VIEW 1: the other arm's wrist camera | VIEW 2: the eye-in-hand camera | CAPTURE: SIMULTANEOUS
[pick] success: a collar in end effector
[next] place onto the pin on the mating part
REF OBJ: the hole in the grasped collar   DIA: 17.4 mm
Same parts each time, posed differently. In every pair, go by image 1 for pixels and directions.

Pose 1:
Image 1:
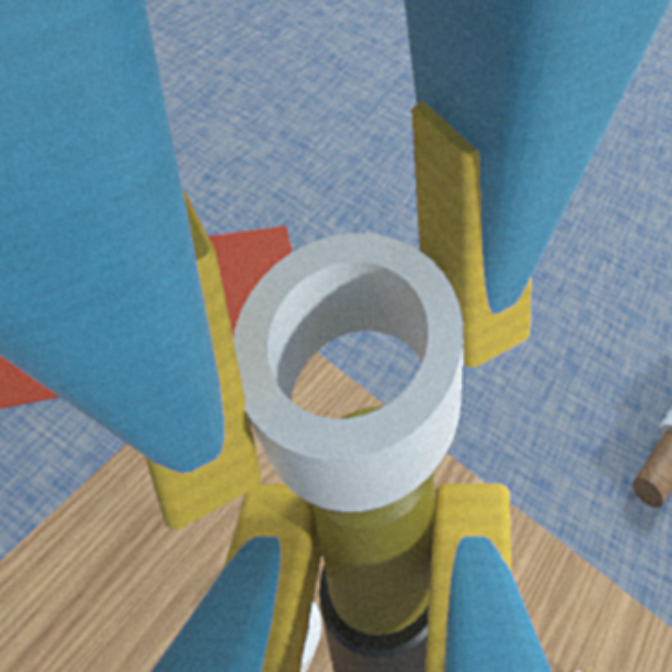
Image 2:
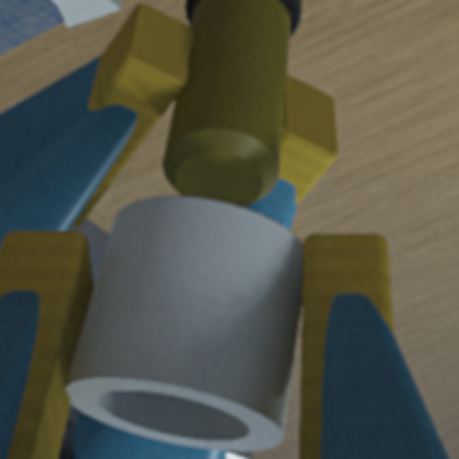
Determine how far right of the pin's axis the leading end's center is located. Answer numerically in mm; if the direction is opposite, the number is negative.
-0.3
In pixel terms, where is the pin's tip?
(370, 454)

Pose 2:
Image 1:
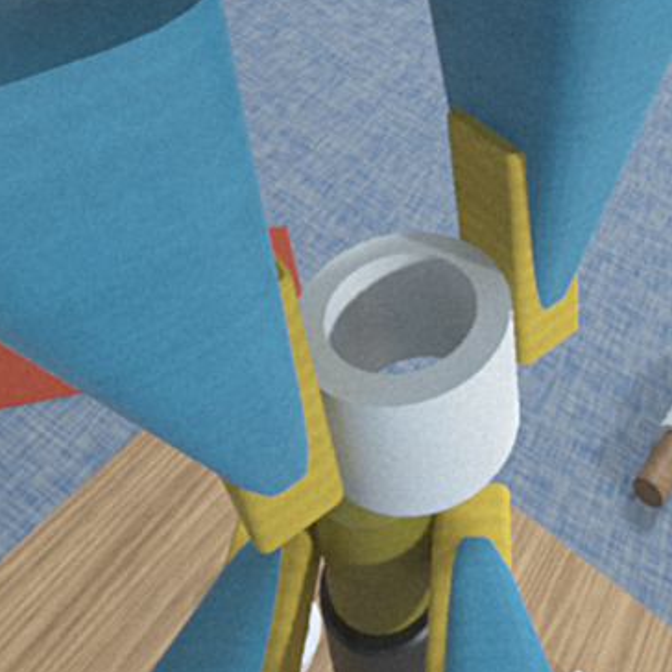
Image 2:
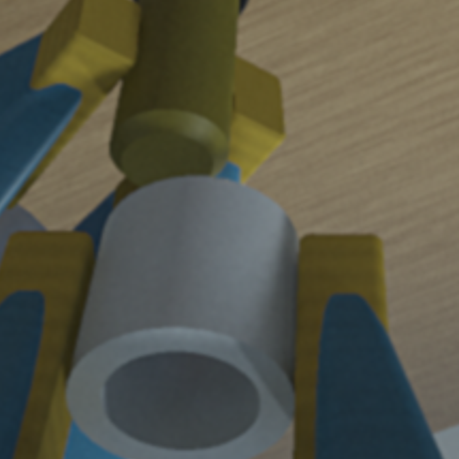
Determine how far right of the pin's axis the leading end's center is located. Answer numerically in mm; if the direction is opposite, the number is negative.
6.5
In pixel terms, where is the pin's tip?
(370, 454)

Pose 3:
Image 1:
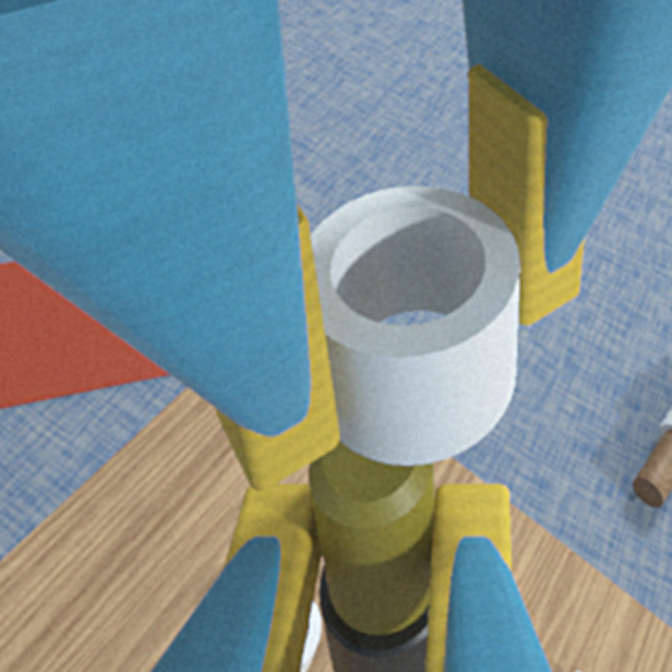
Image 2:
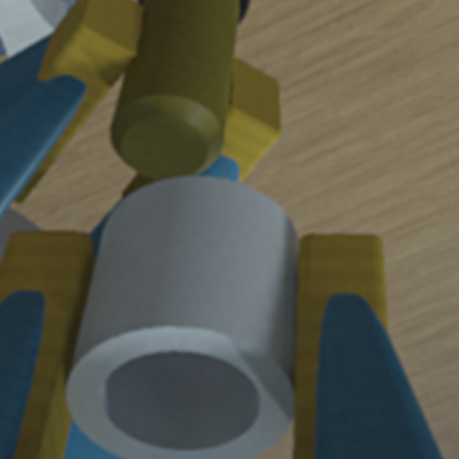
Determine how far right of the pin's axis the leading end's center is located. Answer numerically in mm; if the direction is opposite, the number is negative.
6.7
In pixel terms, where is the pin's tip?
(370, 454)

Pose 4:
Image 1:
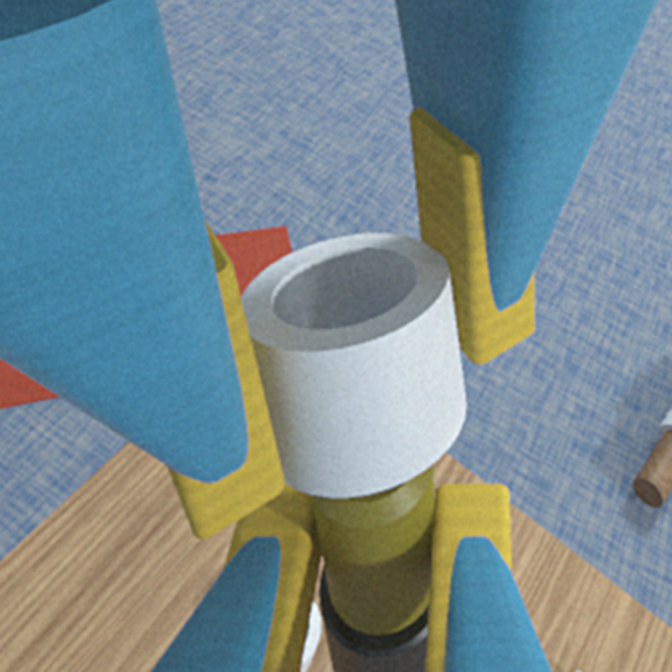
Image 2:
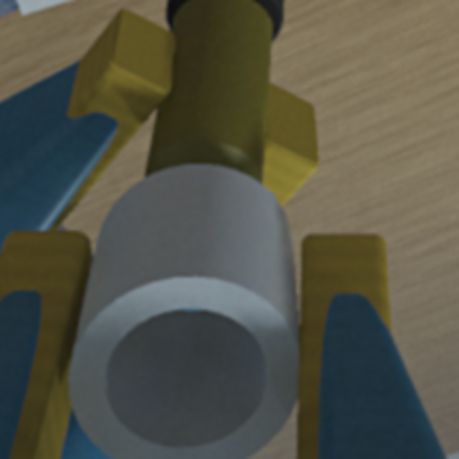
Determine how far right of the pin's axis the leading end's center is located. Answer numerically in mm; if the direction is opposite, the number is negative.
0.1
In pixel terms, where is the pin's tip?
(370, 454)

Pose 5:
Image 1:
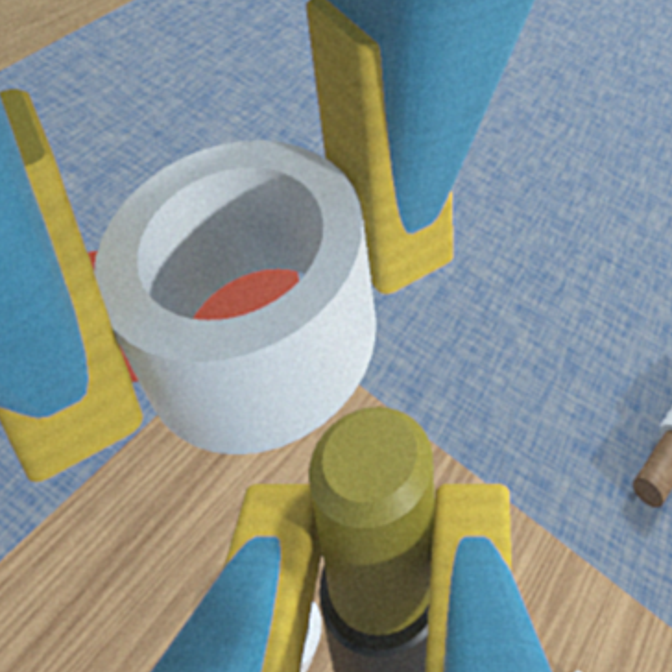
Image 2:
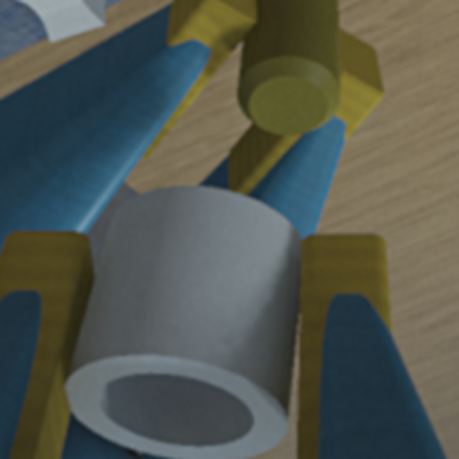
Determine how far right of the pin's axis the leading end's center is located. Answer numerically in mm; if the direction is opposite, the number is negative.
-10.0
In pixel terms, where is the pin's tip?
(370, 454)
